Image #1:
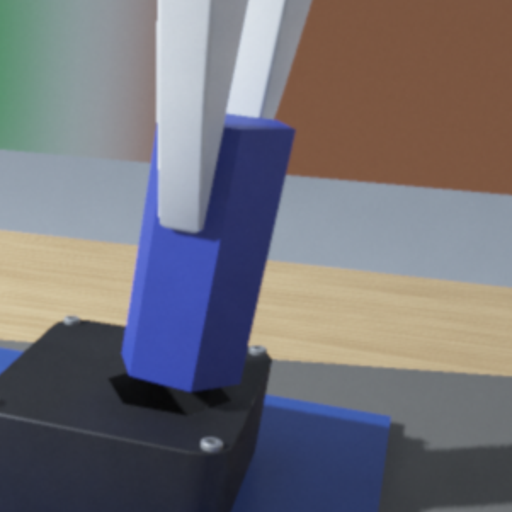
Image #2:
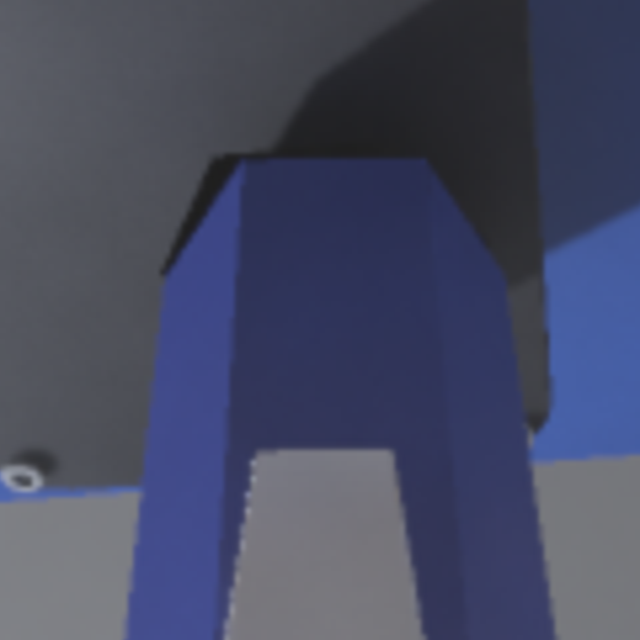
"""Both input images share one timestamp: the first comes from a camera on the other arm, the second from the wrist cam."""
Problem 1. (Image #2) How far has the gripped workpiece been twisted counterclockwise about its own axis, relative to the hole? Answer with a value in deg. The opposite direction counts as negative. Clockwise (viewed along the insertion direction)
-8

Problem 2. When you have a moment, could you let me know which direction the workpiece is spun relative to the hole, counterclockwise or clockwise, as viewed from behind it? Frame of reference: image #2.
Clockwise

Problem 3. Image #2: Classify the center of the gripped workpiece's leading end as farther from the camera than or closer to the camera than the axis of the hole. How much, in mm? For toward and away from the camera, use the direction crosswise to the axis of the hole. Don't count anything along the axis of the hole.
Closer, 3 mm

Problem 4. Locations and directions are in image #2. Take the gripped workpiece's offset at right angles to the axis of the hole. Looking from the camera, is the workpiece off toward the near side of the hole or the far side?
Near side

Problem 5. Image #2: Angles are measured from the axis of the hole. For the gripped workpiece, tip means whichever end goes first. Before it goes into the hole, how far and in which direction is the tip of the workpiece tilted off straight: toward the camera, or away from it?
3° away from the camera

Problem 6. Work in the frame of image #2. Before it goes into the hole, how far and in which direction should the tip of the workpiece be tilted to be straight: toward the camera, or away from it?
3° toward the camera
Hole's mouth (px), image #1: [168, 389]
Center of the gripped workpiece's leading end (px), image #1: [179, 368]
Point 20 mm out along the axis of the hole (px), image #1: [177, 325]
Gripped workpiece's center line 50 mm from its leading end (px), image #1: [211, 195]
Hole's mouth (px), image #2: [322, 259]
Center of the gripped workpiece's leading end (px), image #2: [334, 278]
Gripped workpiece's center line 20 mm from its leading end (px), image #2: [336, 406]
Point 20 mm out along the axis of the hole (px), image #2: [317, 387]
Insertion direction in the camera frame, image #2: [0.02, -0.71, 0.70]
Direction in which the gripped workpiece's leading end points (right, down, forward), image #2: [-0.01, -0.68, 0.74]
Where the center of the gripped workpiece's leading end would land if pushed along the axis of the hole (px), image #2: [335, 241]
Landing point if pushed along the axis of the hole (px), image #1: [176, 387]
